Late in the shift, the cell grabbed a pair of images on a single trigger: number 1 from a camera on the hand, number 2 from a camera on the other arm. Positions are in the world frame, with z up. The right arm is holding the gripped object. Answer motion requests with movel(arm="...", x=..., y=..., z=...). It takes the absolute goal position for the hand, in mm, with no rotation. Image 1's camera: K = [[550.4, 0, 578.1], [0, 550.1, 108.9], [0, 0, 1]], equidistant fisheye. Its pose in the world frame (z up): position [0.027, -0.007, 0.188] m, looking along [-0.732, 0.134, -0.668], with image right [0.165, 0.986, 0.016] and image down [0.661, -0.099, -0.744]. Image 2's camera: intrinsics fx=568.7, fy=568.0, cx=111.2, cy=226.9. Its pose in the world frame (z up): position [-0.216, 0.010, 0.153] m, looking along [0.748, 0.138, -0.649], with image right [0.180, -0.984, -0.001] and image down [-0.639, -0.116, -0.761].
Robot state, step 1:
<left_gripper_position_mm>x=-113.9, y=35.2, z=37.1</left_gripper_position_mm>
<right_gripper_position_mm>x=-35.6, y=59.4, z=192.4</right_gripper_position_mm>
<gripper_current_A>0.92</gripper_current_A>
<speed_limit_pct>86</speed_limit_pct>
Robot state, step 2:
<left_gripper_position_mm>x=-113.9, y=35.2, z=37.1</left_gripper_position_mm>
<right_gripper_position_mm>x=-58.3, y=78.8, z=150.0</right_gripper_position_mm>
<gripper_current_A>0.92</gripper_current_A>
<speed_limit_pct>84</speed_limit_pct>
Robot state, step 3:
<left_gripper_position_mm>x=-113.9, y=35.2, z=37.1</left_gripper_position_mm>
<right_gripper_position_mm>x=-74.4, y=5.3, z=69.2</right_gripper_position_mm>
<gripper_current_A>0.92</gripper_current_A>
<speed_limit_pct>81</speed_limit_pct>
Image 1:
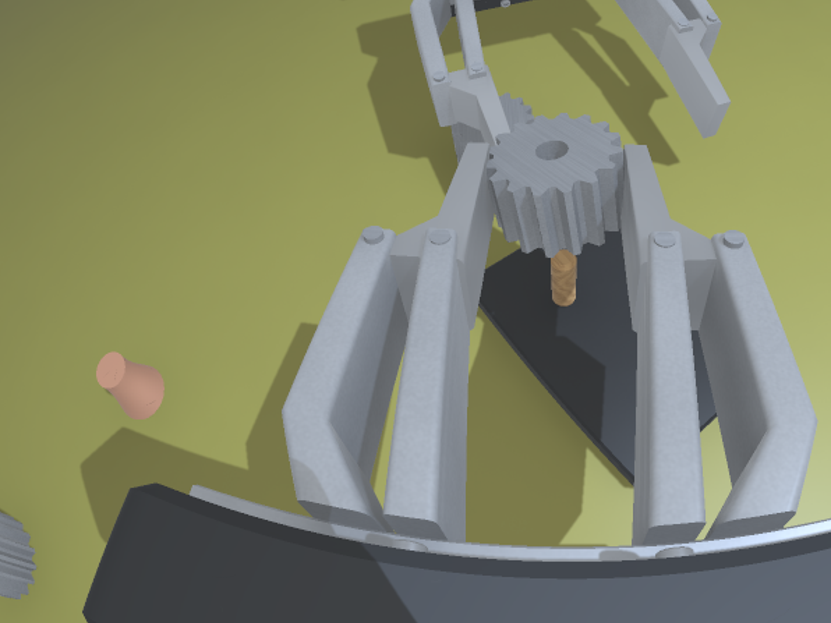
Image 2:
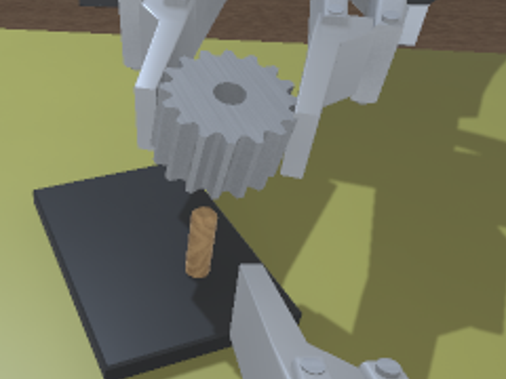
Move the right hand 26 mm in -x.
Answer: movel(arm="right", x=-100.4, y=5.3, z=69.2)
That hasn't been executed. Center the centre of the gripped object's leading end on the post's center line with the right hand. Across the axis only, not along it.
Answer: movel(arm="right", x=-73.6, y=5.5, z=69.2)
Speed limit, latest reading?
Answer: 81%
